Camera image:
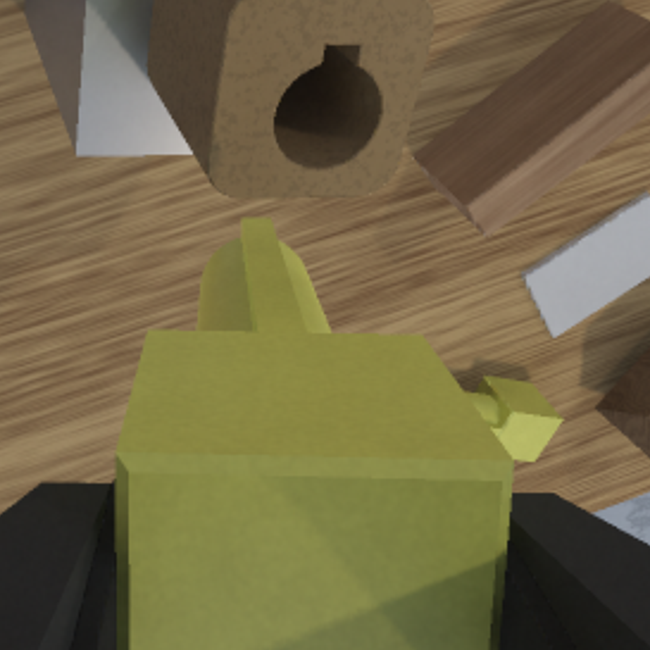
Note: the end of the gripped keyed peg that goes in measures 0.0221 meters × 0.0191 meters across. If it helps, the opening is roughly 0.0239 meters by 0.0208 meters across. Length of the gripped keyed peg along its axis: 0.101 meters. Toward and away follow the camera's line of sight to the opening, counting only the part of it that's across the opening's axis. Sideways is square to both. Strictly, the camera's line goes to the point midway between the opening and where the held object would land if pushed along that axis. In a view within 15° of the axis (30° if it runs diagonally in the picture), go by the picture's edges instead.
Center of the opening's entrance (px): (328, 117)
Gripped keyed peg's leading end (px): (254, 289)
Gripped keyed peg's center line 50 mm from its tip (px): (269, 387)
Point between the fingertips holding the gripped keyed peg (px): (292, 552)
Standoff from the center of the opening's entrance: 1.72 cm
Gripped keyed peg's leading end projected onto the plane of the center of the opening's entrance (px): (226, 238)
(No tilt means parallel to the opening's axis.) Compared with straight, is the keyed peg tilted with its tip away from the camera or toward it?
It's tilted with its tip away from the camera.
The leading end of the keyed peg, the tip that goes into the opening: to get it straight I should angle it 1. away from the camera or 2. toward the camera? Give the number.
2
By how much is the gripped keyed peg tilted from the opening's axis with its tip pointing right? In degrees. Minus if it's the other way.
+2
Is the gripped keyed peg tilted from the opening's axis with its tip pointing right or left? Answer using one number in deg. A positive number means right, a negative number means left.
+2
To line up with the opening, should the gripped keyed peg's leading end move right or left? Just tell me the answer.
Right
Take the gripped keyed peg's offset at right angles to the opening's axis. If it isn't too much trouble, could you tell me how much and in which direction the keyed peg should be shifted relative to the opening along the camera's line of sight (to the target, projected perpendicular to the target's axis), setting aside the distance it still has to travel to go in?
8.5 mm toward the camera
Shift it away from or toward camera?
Toward
